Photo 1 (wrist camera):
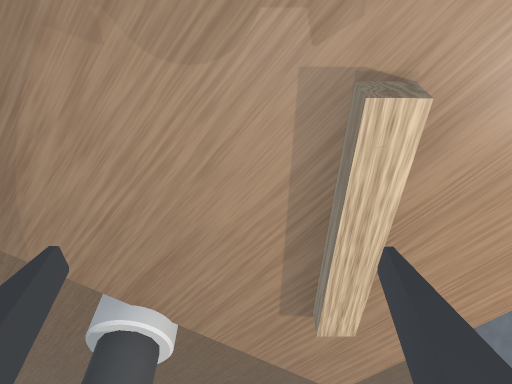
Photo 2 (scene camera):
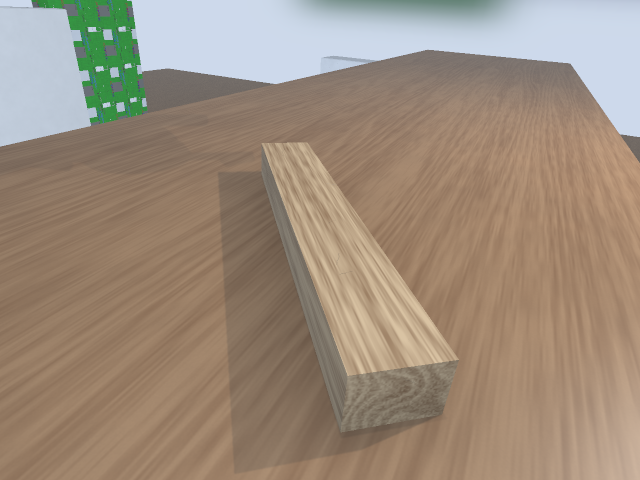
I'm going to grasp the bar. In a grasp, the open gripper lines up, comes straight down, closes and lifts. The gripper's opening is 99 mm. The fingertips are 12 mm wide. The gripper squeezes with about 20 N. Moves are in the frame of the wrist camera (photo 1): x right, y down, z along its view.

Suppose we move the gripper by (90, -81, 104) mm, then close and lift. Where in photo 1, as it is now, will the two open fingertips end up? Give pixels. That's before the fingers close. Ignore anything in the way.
(305, 92) and (466, 93)

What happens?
It's held firmly, and lifts cleanly.

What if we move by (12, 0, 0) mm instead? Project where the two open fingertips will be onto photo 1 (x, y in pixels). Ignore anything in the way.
(103, 256) and (419, 257)

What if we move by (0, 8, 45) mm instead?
(120, 256) and (343, 256)

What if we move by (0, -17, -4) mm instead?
(57, 202) and (385, 203)

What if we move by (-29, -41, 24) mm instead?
(24, 137) and (283, 138)

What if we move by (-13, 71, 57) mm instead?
(103, 383) and (310, 383)

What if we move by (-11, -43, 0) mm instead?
(28, 119) and (344, 120)
